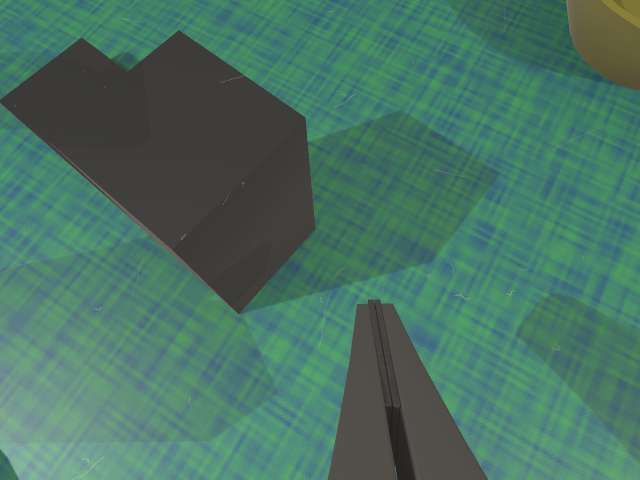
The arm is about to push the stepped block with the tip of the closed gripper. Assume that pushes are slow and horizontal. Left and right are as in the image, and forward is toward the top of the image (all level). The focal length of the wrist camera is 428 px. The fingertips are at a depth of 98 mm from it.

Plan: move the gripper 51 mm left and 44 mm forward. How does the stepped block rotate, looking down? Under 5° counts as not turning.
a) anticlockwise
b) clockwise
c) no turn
c

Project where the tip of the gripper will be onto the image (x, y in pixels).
(174, 164)
